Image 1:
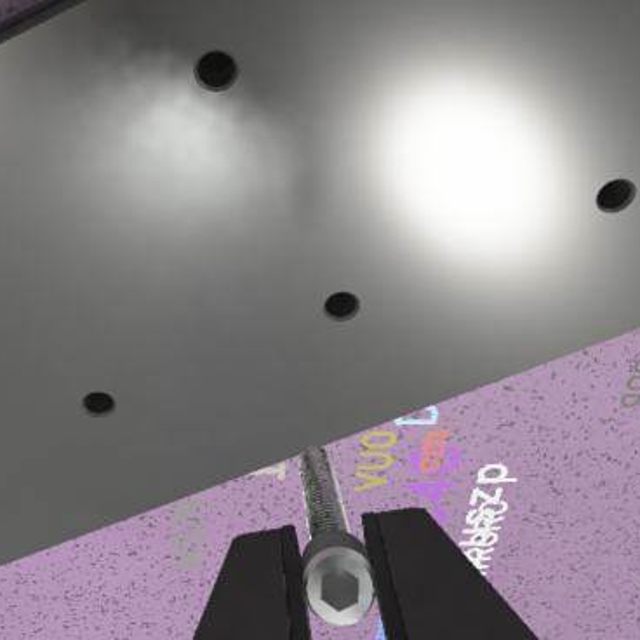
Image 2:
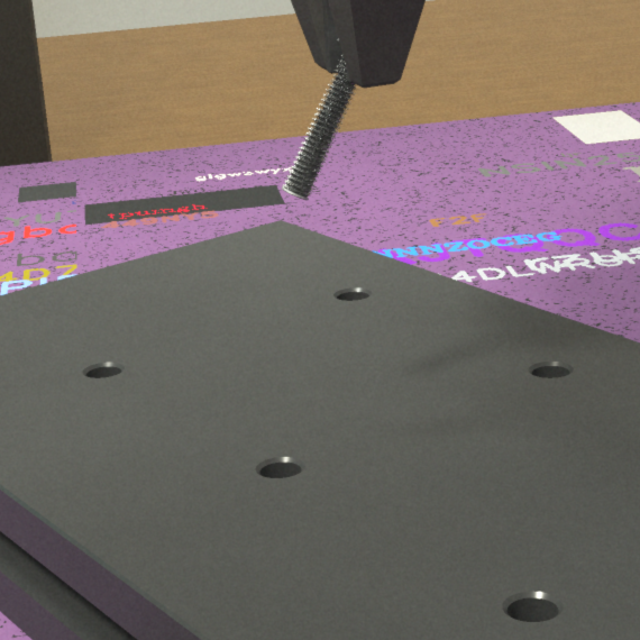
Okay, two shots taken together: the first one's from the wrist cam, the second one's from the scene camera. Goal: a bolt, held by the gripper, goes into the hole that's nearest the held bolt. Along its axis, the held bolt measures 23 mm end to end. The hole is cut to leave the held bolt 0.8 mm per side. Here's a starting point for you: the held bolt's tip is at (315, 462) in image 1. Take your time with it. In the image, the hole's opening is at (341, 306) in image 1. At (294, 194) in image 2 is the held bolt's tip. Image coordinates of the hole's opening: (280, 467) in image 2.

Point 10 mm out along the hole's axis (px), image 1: (353, 349)
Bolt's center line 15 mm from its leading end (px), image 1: (329, 532)
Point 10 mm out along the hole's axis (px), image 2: (274, 397)
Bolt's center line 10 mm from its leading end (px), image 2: (326, 124)
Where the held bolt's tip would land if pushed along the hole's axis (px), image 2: (312, 431)
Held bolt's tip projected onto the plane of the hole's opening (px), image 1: (284, 280)
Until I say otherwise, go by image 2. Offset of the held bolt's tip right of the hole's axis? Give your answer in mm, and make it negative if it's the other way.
4.6
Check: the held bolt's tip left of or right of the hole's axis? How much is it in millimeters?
4.6 mm right
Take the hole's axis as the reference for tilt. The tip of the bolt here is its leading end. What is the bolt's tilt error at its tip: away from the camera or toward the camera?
The tip is off by 9° toward the camera.
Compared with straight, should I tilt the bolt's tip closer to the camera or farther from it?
Farther from the camera.
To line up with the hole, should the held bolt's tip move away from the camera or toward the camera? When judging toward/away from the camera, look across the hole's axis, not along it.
Toward
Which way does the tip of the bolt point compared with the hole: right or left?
Left
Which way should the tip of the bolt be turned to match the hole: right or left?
Right
